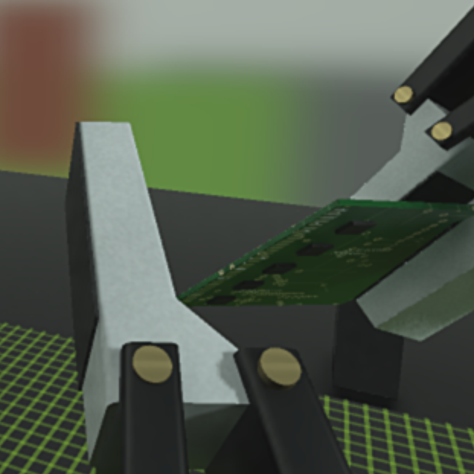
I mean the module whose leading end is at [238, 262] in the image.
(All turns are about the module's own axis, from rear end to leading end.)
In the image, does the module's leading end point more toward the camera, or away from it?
toward
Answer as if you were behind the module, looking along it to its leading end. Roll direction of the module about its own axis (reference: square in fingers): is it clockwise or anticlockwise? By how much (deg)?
anticlockwise, 19.3 degrees
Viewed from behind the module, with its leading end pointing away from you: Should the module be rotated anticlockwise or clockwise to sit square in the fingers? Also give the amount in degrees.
clockwise, 19.3 degrees
